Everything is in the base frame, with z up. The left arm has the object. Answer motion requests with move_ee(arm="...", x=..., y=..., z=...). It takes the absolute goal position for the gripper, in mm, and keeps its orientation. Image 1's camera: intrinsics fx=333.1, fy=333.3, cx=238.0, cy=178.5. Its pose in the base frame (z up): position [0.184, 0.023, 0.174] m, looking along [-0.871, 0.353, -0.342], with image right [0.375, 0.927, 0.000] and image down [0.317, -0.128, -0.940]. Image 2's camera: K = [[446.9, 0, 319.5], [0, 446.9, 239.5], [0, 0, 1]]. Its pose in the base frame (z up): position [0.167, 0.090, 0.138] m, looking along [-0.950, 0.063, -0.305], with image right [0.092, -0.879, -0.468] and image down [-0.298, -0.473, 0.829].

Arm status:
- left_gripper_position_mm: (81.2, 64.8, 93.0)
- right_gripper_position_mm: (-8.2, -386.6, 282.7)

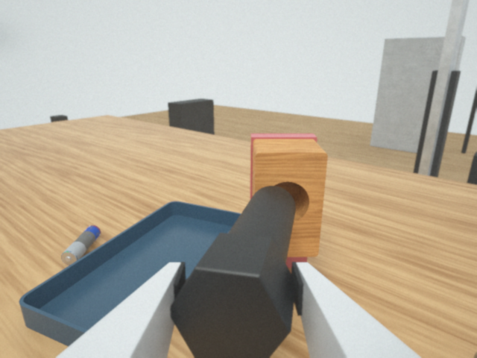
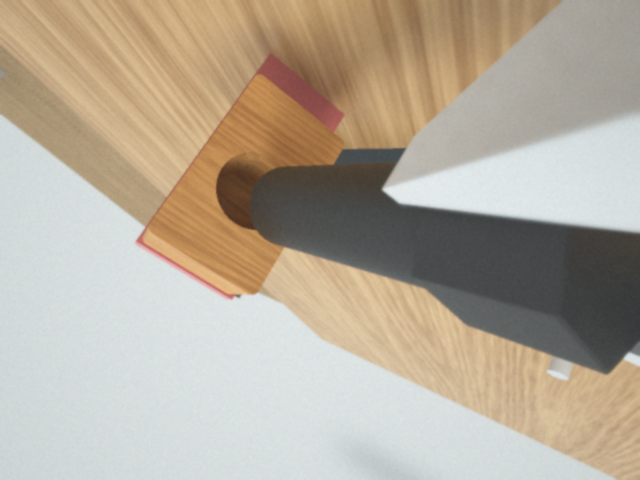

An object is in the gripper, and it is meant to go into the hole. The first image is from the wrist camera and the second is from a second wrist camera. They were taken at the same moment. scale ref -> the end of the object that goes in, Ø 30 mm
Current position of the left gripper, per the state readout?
(81.2, 64.8, 93.0)
